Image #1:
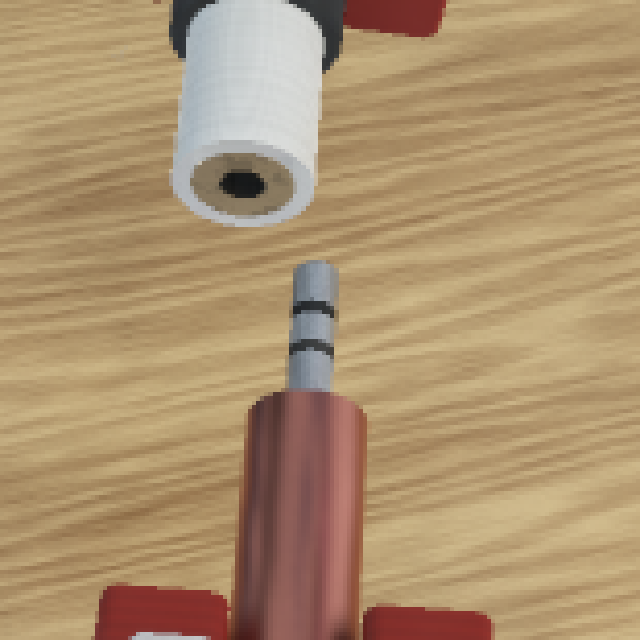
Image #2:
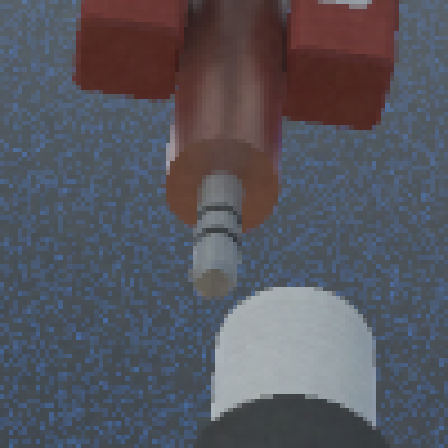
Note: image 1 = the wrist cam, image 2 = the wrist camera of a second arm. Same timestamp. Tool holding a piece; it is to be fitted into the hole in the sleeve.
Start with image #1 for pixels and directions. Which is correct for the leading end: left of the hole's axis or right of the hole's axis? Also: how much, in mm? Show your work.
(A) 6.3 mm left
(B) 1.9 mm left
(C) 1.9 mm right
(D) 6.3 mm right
Leading end at (316, 268), hole at (243, 184)
Gap along the axis ≈ 7.6 mm
Pushed straight in, it lands at (321, 190)
Its miss has a component of 78.7 px right
Scale that way ≈ 12.51 px/mm
Offset = 78.7 / 12.51 = 6.3 mm
So: D

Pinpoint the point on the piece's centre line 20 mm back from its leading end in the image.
(302, 492)

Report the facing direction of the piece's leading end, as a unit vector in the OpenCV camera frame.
[0.07, -0.82, 0.57]

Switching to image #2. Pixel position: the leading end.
(213, 282)

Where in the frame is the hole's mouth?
(295, 352)

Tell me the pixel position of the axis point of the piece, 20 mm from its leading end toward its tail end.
(224, 150)

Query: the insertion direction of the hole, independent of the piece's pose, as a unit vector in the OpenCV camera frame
[-0.06, 0.48, -0.87]

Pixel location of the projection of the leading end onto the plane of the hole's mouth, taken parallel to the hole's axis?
(209, 340)
